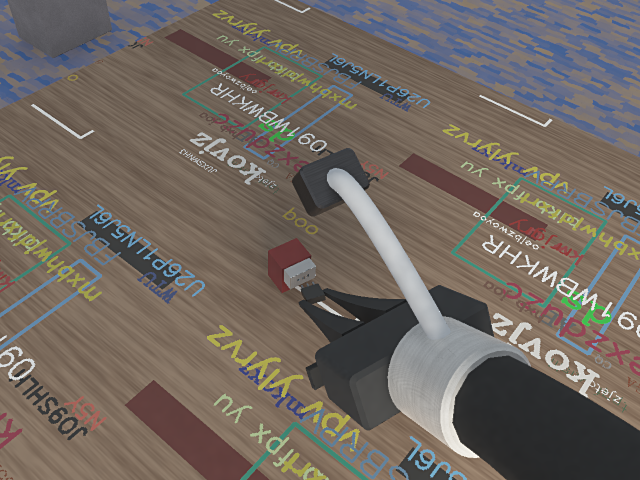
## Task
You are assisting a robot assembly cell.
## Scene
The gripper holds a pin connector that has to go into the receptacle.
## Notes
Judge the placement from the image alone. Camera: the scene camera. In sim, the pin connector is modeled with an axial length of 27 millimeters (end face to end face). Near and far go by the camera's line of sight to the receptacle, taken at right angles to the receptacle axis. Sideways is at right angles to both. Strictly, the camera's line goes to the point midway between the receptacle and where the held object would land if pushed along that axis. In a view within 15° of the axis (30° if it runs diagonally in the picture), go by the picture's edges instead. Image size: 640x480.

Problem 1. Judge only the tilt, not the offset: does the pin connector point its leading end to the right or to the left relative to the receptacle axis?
right

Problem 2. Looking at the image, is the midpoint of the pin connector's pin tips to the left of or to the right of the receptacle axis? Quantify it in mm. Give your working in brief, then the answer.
Leading end at (307, 284), receptacle at (303, 277)
Gap along the axis ≈ 7.7 mm
Pushed straight in, it lands at (302, 278)
Its miss has a component of 0.9 px to the left
Scale that way ≈ 1.13 px/mm
Offset = 0.9 / 1.13 = 0.8 mm
So: 0.8 mm left

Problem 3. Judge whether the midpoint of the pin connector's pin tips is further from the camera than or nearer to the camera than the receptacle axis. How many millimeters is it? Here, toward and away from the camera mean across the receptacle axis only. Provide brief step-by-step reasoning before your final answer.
Leading end at (307, 284), receptacle at (303, 277)
Gap along the axis ≈ 7.7 mm
Pushed straight in, it lands at (302, 278)
Its miss has a component of 0.3 px nearer to the camera
Scale that way ≈ 0.58 px/mm
Offset = 0.3 / 0.58 = 0.5 mm
So: 0.5 mm nearer

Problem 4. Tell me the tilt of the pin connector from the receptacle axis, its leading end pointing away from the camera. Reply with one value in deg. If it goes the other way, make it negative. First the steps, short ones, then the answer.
If it were straight, the pin connector would be seen about 60° from end-on
It's seen about 35° from end-on
Its tail end leans 60 - 35 = 25° nearer to the camera, so its leading end points further from the camera
So: 25
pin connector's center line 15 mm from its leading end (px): (312, 292)
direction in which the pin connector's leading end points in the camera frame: [-0.30, -0.44, 0.85]
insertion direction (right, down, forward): [-0.55, -0.64, 0.54]
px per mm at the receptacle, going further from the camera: 0.6
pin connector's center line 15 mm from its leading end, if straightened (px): (316, 295)
